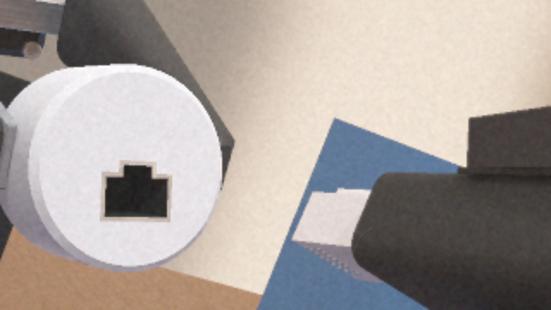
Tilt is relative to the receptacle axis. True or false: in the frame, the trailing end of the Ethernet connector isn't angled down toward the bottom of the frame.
True

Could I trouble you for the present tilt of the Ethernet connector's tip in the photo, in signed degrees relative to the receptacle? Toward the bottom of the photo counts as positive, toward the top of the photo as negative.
+2.3°

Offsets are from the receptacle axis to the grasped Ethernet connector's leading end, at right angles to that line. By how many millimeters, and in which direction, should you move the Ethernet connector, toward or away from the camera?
7 mm away from the camera

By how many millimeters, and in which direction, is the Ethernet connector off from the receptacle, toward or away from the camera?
7 mm toward the camera

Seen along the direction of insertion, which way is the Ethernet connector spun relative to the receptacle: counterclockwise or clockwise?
It's spun clockwise.

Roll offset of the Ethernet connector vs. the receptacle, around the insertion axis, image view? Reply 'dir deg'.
cw 26.2

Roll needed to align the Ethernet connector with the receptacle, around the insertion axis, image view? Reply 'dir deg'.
ccw 26.2
